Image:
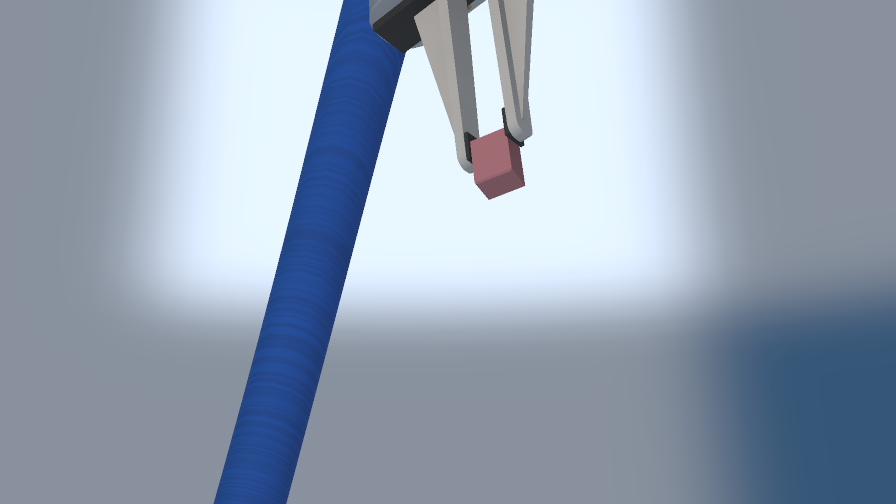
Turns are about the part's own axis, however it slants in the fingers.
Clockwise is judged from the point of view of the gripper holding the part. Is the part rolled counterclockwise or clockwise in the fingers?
counterclockwise
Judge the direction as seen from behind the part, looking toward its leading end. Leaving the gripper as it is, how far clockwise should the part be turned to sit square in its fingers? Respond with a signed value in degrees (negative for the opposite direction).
14
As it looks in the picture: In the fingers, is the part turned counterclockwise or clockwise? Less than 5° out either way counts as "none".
clockwise
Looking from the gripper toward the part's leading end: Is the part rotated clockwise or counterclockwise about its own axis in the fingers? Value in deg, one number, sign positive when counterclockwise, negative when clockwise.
14
